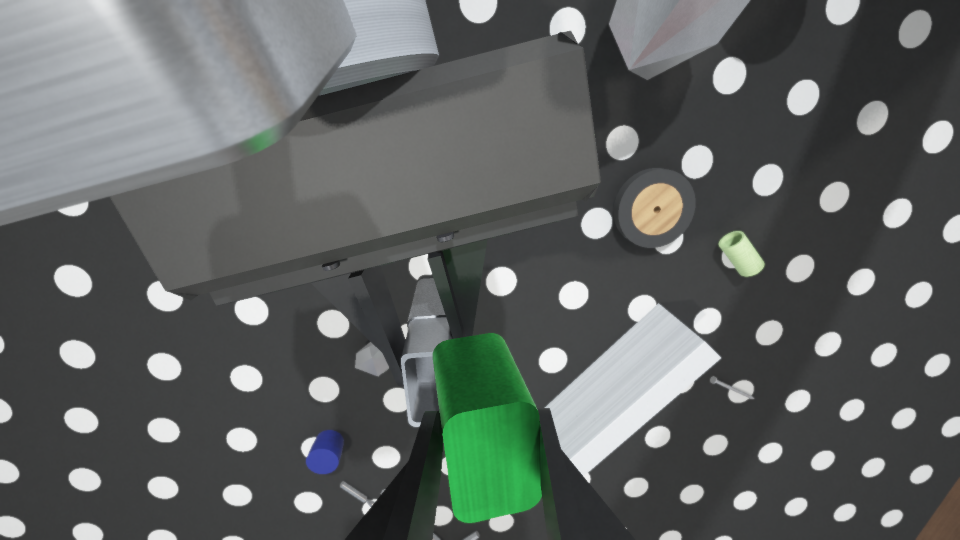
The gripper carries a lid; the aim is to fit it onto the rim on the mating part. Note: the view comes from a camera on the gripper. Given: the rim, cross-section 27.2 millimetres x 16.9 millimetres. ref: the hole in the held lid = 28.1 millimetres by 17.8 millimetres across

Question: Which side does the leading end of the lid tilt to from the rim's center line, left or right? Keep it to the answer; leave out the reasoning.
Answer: left
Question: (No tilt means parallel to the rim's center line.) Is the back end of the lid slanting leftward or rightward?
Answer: It slants rightward.
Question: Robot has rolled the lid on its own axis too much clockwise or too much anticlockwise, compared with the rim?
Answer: anticlockwise
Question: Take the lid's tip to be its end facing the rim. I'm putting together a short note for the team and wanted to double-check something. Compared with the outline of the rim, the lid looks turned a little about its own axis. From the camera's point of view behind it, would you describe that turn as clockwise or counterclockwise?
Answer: Counterclockwise
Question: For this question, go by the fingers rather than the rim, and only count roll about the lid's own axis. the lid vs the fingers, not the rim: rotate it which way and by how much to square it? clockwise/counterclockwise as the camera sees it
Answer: clockwise, 2°
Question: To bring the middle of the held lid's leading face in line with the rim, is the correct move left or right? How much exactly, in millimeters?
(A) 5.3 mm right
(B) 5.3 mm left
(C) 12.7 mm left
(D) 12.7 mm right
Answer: C
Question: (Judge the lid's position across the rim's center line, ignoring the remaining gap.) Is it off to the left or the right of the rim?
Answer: right
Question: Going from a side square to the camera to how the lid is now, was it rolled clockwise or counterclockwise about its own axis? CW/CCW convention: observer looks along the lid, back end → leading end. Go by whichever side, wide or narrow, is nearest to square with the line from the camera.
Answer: clockwise
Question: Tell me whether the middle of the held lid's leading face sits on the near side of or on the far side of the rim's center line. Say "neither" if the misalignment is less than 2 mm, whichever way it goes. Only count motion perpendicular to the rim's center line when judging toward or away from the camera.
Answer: near side
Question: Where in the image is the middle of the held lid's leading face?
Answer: (472, 382)
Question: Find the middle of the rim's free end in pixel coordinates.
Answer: (431, 389)
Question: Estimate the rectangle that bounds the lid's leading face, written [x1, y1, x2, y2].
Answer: [430, 330, 510, 432]
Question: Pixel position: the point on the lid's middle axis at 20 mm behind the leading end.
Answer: (485, 427)
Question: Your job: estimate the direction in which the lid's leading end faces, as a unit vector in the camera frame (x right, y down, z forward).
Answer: [-0.18, -0.31, 0.93]
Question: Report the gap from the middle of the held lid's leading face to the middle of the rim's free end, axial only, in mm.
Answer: 4.8
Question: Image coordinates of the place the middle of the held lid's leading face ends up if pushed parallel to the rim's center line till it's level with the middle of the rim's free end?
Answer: (472, 373)
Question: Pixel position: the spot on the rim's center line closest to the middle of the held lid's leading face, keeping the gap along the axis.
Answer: (430, 399)
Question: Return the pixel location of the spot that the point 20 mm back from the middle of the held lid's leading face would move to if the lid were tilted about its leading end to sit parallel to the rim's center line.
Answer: (475, 428)
